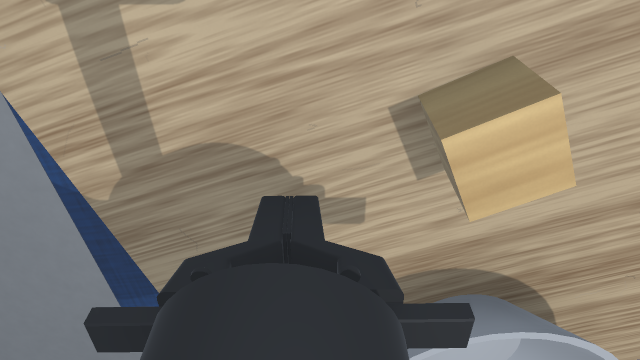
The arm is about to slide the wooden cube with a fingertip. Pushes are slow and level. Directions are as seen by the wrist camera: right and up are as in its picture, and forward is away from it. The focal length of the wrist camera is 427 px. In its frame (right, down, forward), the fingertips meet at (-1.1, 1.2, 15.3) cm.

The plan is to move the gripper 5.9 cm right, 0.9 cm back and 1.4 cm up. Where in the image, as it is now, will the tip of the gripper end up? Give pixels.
(463, 173)

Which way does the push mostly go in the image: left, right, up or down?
right

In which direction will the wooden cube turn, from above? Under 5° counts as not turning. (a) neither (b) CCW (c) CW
b

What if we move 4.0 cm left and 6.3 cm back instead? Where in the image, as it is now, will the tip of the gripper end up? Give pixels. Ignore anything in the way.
(81, 236)

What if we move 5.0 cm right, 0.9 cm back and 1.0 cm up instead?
(437, 186)

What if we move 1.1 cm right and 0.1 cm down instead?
(320, 214)

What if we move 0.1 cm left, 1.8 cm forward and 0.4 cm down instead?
(291, 219)

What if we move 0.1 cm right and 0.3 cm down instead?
(293, 221)

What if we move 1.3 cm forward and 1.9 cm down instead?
(292, 259)
